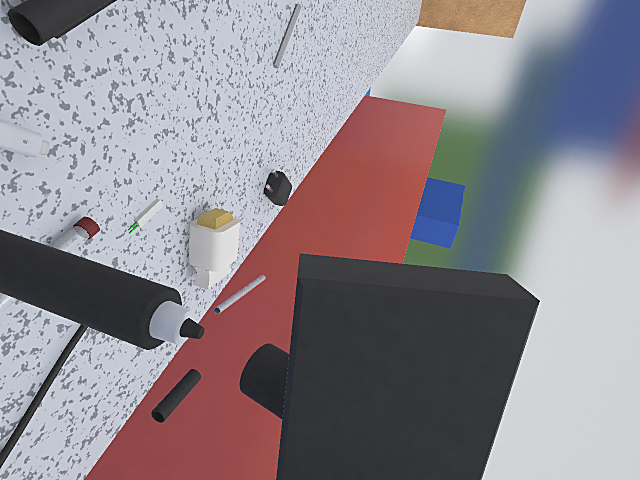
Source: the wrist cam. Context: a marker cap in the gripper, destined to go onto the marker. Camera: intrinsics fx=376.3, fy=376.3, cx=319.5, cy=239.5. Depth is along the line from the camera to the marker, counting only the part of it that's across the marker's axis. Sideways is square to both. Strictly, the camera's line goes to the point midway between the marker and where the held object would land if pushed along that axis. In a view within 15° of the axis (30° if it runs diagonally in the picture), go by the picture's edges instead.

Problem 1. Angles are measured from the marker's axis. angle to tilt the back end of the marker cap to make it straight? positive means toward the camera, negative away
-10°

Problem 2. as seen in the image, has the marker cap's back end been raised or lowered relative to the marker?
it's been lowered.

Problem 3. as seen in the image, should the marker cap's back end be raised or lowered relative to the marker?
it should be raised.

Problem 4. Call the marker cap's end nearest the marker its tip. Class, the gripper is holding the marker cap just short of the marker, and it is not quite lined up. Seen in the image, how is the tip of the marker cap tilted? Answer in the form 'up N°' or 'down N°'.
up 9°

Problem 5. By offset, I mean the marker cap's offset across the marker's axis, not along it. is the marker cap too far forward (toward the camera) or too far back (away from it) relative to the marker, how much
too far forward, 5 mm

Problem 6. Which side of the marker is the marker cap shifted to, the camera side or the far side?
The camera side, 5 mm.

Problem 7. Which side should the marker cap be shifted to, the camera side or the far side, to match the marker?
The far side, 5 mm.

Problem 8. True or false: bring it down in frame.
False

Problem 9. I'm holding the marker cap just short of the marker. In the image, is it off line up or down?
down
